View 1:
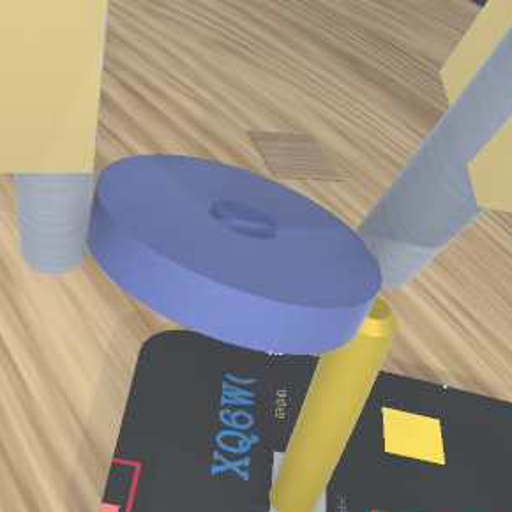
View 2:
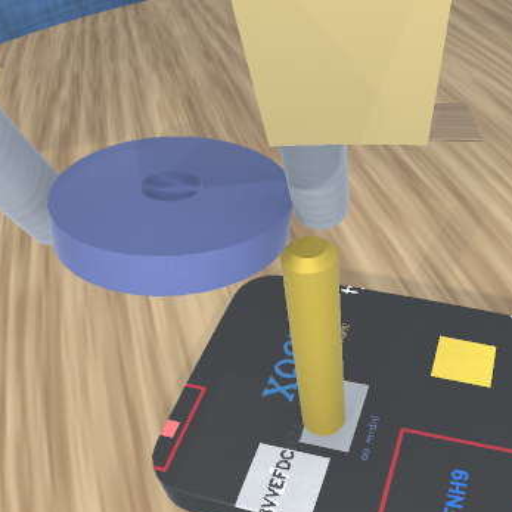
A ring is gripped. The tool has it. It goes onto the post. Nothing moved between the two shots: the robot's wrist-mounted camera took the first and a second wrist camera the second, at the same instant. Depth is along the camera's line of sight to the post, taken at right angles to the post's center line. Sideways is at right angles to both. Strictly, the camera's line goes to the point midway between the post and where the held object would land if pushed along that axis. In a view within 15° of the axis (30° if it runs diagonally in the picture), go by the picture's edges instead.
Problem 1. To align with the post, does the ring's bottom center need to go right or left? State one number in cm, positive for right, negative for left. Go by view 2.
+2.4
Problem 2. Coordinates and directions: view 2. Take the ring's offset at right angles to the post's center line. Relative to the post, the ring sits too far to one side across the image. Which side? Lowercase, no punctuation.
left
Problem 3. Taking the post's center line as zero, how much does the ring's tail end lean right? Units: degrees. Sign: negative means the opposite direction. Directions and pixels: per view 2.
+12
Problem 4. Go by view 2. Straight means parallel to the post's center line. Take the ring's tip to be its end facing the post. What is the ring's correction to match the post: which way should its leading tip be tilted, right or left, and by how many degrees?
Right, 12 degrees
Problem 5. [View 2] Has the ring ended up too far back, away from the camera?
Yes
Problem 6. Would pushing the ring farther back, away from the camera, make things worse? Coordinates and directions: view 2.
Yes
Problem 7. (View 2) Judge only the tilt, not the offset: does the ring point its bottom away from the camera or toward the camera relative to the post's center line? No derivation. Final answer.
Toward
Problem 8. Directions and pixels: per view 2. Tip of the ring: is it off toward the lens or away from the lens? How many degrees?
Toward the lens, 3°
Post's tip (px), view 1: (371, 306)
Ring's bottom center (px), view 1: (227, 263)
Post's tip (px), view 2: (308, 246)
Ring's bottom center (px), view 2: (171, 223)
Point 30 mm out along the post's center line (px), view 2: (297, 100)
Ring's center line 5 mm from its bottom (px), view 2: (170, 200)
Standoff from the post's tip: 0.6 cm
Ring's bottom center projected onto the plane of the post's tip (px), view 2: (177, 246)
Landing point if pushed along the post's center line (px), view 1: (221, 292)
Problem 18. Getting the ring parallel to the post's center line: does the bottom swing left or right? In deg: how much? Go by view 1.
Right, 7 deg
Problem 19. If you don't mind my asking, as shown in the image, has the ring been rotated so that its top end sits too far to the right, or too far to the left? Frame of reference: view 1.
Its top end sits 7° too far to the right.
